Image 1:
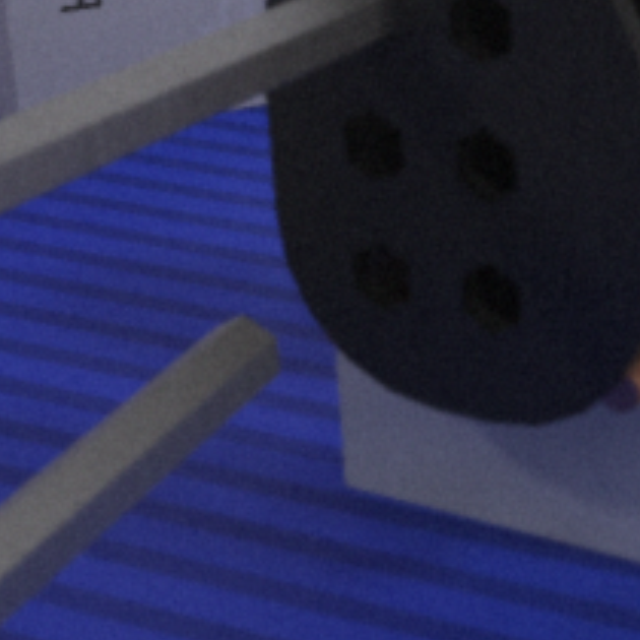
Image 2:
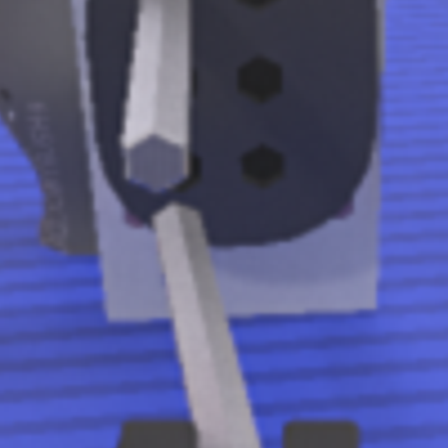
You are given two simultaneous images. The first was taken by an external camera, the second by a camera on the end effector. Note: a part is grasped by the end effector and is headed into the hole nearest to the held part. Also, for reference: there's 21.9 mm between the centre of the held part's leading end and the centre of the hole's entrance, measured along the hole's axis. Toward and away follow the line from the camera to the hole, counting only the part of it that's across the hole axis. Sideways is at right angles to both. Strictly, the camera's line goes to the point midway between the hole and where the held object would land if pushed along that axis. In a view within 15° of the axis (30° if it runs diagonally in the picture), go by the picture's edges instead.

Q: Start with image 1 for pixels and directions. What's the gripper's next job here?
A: Swing the part's rear end 6 degrees up in the image and 4 degrees away from the camera, pivoting on its leading end. Move the part 1 mm down in the image. Then slide it straight in.
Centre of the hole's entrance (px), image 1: [381, 276]
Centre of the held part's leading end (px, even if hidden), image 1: [250, 347]
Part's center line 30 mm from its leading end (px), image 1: [67, 505]
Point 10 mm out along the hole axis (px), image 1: [325, 311]
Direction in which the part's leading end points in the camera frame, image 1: [0.32, -0.39, 0.86]
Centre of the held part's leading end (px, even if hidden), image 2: [176, 225]
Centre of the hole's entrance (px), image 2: [180, 170]
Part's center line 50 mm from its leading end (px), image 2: [223, 430]
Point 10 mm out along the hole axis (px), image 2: [179, 196]
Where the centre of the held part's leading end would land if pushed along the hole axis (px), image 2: [178, 165]
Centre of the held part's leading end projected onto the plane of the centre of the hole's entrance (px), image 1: [379, 268]
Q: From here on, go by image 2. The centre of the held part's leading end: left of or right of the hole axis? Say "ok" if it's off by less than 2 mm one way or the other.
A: ok
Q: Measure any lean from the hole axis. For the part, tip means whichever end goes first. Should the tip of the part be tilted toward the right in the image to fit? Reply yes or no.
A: yes
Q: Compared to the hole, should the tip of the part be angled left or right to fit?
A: Right.
